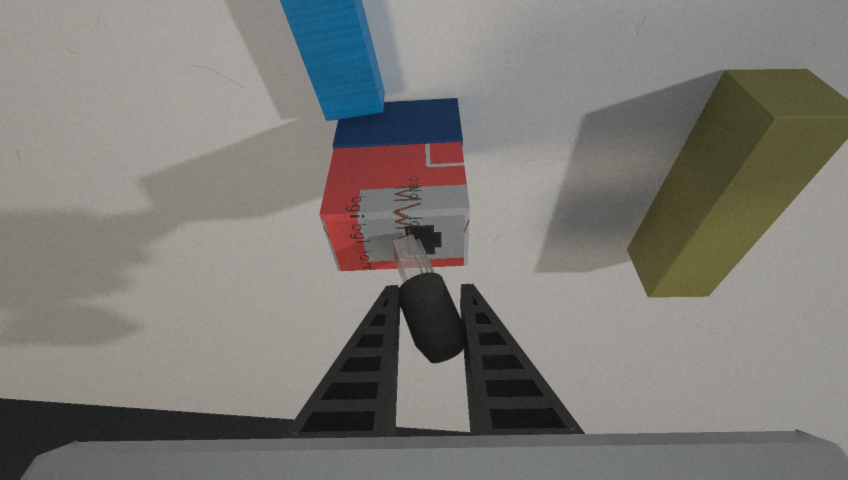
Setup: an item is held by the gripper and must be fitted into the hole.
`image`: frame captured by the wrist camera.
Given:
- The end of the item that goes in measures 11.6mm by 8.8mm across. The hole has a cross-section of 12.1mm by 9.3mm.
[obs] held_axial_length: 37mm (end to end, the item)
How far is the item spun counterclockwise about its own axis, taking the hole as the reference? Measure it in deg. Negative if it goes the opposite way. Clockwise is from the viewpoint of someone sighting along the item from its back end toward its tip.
-2

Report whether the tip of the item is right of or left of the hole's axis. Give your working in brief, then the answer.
Tip at (403, 247), hole at (420, 240)
Gap along the axis ≈ 2.2 mm
Pushed straight in, it lands at (403, 242)
Its miss has a component of 17.3 px left
Scale that way ≈ 3.13 px/mm
Offset = 17.3 / 3.13 = 5.5 mm
Final answer: Left

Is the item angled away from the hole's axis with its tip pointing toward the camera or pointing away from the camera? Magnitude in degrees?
7° toward
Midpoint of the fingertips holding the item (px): (429, 295)
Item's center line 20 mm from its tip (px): (425, 301)
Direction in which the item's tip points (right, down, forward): [-0.35, -0.77, 0.53]
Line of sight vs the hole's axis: 48°
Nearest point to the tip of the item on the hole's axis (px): (420, 245)
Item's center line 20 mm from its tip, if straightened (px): (401, 300)
